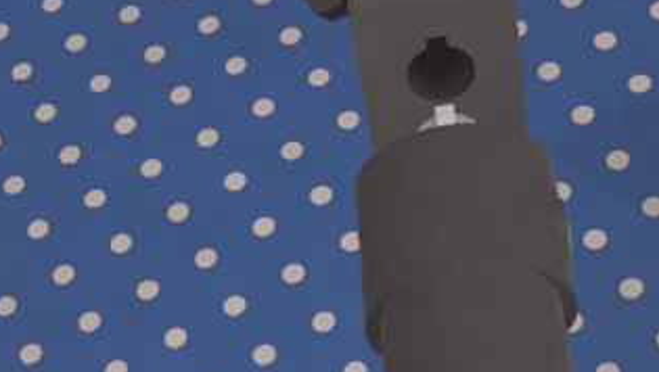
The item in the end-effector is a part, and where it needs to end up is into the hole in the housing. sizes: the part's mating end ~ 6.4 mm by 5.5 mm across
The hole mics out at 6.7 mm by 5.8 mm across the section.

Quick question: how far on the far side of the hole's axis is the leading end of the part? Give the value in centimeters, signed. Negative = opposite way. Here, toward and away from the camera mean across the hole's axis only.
0.0
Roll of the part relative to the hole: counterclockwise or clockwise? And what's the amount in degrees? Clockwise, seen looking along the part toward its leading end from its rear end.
0.0°
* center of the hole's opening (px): [440, 73]
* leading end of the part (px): [448, 138]
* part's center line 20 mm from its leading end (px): [470, 317]
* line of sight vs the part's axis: 40.6°
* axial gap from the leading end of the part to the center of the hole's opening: 0.8 cm
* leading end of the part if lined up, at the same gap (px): [449, 138]
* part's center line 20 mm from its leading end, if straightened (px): [471, 317]
